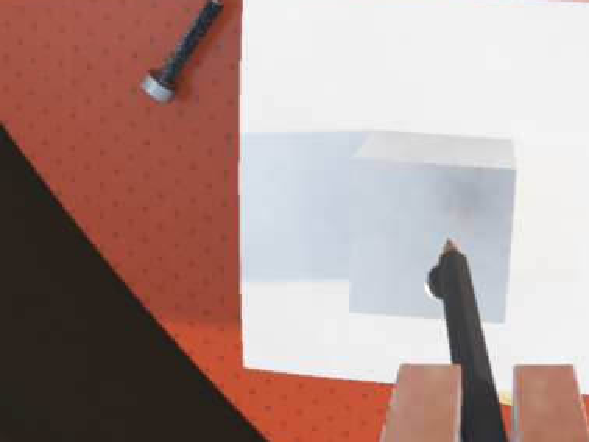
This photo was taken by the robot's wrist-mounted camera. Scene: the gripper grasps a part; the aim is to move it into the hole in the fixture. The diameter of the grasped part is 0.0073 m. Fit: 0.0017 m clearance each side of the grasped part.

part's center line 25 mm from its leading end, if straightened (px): (443, 275)
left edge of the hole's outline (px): (426, 280)
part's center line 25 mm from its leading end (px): (455, 280)
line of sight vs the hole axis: 22 degrees
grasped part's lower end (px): (448, 240)
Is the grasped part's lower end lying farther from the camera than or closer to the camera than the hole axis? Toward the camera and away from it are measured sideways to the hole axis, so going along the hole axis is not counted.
closer
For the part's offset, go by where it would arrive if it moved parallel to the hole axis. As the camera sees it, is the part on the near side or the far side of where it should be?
the near side
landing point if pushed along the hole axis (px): (450, 229)
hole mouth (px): (446, 283)
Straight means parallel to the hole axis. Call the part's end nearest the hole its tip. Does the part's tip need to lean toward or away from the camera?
It needs to lean away from the camera.
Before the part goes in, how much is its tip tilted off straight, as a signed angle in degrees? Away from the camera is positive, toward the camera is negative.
-2°
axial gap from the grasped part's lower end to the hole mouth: 9 mm
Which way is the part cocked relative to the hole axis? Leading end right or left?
left
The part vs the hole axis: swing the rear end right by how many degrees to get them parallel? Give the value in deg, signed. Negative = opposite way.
-7
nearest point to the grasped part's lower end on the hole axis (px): (444, 295)
